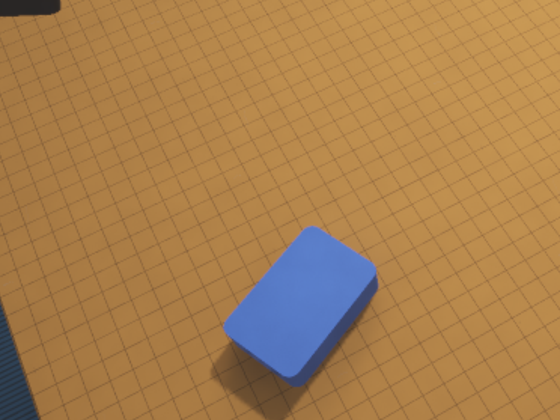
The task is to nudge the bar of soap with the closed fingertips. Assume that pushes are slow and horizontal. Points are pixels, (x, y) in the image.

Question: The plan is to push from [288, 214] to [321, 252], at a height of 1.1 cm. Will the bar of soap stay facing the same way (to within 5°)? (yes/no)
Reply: no
